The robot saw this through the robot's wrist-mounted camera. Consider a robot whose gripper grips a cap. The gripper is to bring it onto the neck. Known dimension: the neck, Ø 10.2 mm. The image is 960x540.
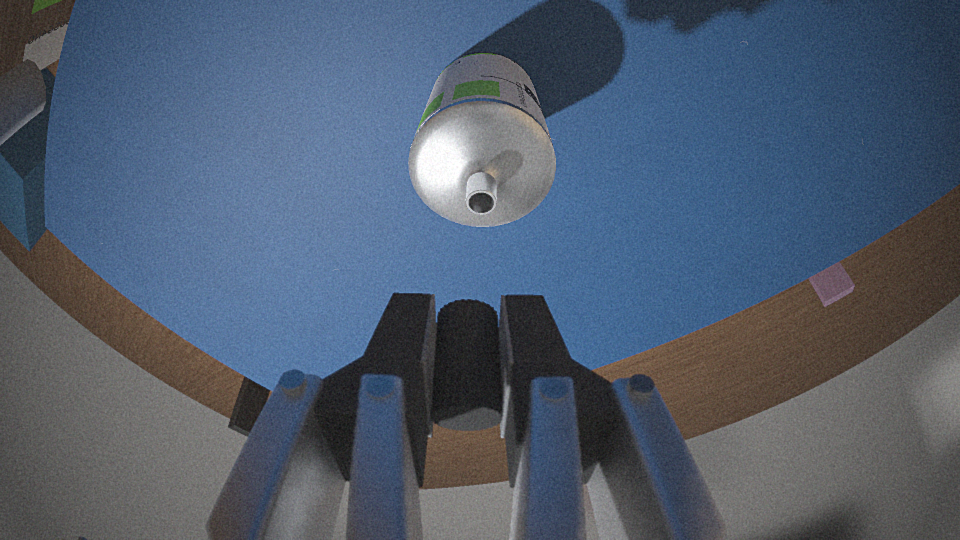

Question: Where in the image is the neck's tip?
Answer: (481, 203)

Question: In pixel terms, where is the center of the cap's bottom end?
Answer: (467, 318)

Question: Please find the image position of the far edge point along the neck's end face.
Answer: (480, 215)

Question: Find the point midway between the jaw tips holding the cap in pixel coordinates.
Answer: (467, 334)

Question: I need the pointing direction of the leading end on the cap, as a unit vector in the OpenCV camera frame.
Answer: [-0.01, -0.72, 0.69]

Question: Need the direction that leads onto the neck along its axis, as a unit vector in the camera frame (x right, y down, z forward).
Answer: [0.02, -0.72, 0.69]

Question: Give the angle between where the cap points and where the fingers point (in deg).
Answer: 18°

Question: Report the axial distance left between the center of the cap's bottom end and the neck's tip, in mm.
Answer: 44.3 mm

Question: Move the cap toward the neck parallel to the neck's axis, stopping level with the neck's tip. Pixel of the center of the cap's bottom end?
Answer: (473, 208)

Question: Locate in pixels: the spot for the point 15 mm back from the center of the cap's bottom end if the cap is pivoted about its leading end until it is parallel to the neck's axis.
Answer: (465, 371)

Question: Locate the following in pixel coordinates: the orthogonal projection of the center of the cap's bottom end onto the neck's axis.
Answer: (478, 312)

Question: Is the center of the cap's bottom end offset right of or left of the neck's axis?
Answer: Left

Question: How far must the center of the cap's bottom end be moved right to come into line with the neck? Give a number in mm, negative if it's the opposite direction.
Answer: 2.6

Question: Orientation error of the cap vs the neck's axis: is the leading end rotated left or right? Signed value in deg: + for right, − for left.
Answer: -2

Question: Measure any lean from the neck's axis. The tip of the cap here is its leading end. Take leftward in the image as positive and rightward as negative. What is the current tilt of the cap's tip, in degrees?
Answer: 2°

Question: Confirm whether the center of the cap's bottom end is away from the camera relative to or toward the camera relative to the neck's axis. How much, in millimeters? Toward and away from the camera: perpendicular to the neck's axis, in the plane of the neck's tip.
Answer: Away, 2.6 mm

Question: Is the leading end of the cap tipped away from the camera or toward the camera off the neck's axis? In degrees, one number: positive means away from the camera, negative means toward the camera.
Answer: 0
